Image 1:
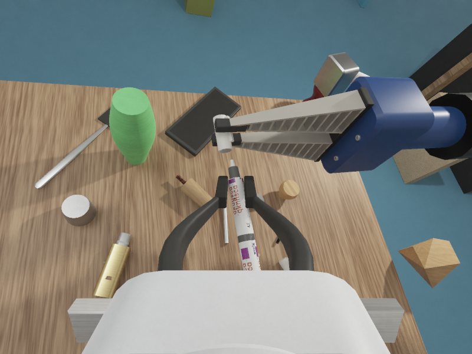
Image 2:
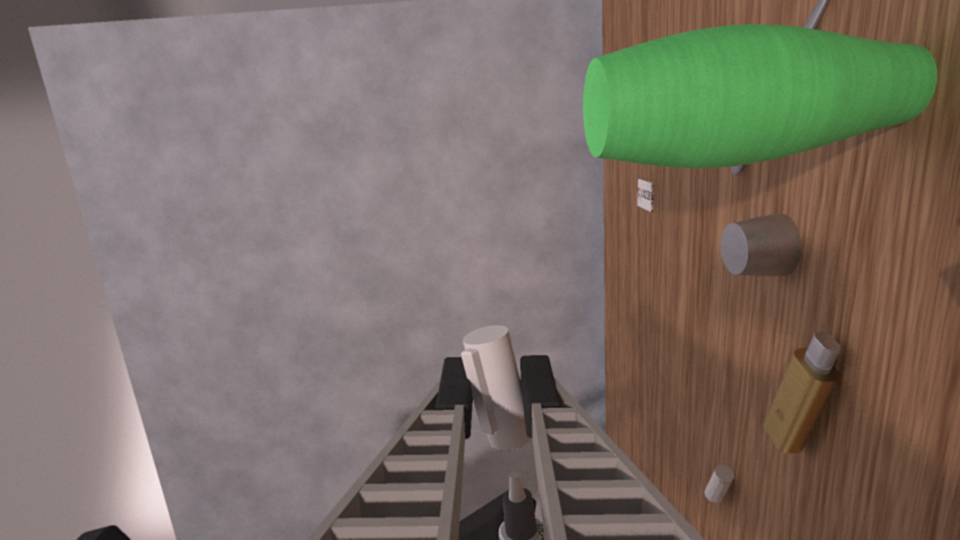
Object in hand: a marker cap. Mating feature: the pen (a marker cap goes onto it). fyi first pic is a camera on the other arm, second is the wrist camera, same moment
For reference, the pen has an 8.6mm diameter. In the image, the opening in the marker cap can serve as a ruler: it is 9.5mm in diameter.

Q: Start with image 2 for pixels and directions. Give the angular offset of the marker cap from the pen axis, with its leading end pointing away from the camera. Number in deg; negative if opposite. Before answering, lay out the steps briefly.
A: If it were straight, the marker cap would be seen about 57° from end-on
It's seen about 59° from end-on
Its rear end leans 59 - 57 = 2° further from the camera, so its leading end points nearer to the camera
So: -2
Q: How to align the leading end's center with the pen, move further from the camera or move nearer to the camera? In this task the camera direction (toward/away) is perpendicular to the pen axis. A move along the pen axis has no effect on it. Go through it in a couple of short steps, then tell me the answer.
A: Image 2: leading end at [511, 437], pen at [514, 474]
Image 1: leading end at [225, 151], pen at [231, 160]
Let g be the gap along the axis, d the offset away from image 2's camera, and s the offset to the right in image 2
s ≈ 0.4 mm
In image 2 it looks 9.0 mm out along the axis: 0.8 g + 0.6 d = 9.0
In image 1 it looks -3.4 mm across the axis (right is positive): -0.95 d - 0.31 s = -3.4
Solving: g = 8.7 mm, d = 3.4 mm
So: Nearer
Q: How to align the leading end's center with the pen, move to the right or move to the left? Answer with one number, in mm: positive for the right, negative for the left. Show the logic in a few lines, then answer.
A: Leading end at [511, 437], pen at [514, 474]
Gap along the axis ≈ 8.6 mm
Pushed straight on, it lands at [514, 466]
Its miss has a component of 1.4 px to the right
Scale that way ≈ 3.84 px/mm
Offset = 1.4 / 3.84 = 0.4 mm
So: -0.4
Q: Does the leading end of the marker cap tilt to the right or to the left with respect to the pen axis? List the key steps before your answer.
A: Leading end at [511, 437]
20 mm back along its center line: [493, 368]
If it were straight, that would be at [502, 367]
The difference has a component of 9.0 px to the left
At about 4.0 px/mm, that's 9.0 / 4.0 = 2.2 mm
Its rear end leans asin(2.2 / 20) = 6° that way, so its leading end points to the right
So: Right
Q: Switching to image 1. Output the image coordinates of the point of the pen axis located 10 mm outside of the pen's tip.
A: [229, 149]
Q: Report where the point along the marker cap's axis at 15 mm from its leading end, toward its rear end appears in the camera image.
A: [222, 133]
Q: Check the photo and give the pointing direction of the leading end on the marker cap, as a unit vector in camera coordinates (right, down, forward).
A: [0.17, 0.96, -0.21]
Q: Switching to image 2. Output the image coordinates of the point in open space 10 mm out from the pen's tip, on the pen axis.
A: [510, 441]
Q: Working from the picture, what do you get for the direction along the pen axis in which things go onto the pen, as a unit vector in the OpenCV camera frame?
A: [0.12, 0.96, 0.26]
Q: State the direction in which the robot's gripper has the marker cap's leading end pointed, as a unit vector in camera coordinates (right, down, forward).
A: [0.23, 0.95, 0.22]
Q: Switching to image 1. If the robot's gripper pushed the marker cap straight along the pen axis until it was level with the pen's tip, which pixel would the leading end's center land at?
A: [227, 160]
